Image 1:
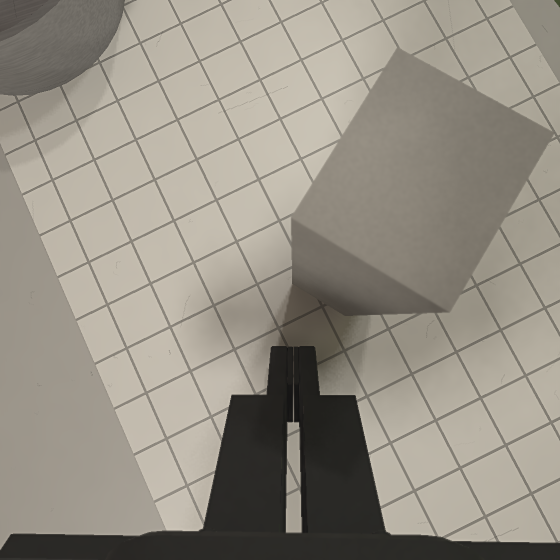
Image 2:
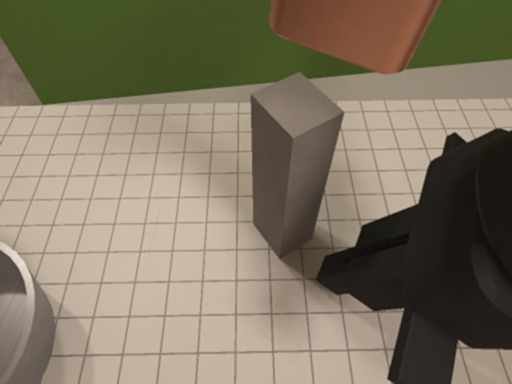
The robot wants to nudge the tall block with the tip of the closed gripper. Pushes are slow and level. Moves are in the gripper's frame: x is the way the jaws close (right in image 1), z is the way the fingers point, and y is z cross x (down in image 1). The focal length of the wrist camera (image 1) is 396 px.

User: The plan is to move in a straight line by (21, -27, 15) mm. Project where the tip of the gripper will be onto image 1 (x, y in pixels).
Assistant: (342, 289)

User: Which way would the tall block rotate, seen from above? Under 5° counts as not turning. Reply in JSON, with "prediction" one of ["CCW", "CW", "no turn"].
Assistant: {"prediction": "CCW"}
